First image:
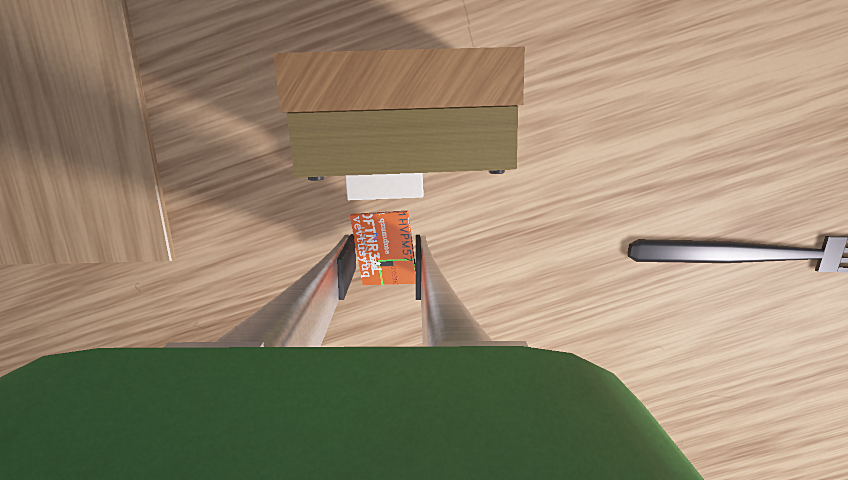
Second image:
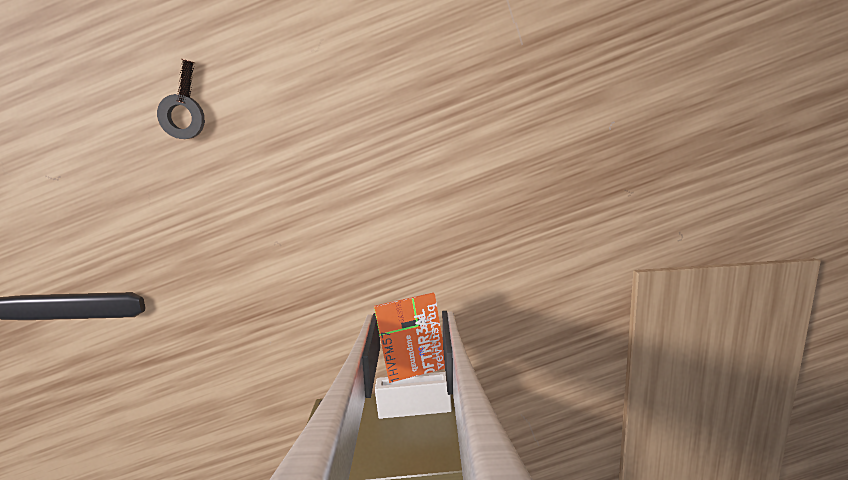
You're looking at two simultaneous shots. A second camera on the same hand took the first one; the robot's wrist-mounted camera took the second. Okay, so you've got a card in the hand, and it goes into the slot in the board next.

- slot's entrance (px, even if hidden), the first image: [386, 197]
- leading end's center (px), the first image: [378, 212]
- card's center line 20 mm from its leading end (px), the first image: [386, 258]
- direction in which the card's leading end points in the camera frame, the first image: [-0.10, -0.93, -0.36]
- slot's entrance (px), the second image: [412, 380]
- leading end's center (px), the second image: [418, 374]
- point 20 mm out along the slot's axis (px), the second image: [407, 336]
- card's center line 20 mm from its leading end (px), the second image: [409, 328]
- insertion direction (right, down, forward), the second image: [0.08, 0.96, 0.26]
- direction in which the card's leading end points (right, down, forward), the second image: [0.16, 0.97, 0.19]
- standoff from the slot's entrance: 5 mm
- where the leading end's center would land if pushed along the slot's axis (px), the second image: [419, 386]
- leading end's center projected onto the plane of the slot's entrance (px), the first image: [377, 199]
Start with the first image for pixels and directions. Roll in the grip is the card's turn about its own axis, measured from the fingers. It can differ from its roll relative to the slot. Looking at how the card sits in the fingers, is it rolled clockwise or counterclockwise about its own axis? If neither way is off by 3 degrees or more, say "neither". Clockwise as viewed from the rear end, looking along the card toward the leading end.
counterclockwise
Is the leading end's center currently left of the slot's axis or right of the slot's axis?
left
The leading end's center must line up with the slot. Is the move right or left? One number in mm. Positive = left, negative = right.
-3
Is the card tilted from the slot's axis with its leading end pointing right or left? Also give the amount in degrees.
left, 5 degrees
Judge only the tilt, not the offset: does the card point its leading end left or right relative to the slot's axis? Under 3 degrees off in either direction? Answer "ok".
left
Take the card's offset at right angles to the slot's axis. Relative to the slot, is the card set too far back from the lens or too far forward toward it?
Too far forward toward the lens, 5 mm.
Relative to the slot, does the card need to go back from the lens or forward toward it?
Back from the lens, 5 mm.
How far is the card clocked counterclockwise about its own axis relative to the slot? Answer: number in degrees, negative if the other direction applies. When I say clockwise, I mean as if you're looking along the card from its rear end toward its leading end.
11
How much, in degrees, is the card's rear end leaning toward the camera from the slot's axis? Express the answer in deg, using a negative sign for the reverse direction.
-4
